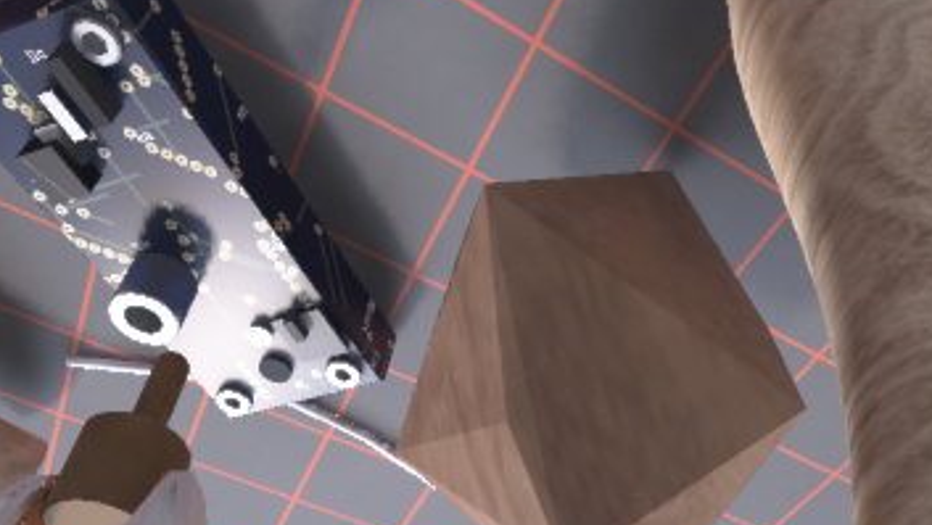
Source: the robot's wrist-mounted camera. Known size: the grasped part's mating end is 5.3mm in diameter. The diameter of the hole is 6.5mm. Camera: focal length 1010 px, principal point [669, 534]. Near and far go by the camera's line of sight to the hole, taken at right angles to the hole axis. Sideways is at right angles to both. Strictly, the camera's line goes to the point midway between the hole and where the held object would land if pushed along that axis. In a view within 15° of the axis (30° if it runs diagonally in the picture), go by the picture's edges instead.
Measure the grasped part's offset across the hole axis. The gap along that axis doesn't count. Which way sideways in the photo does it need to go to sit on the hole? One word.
left
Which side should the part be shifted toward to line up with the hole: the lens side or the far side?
the far side
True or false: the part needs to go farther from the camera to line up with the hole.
True
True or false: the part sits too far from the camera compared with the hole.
False
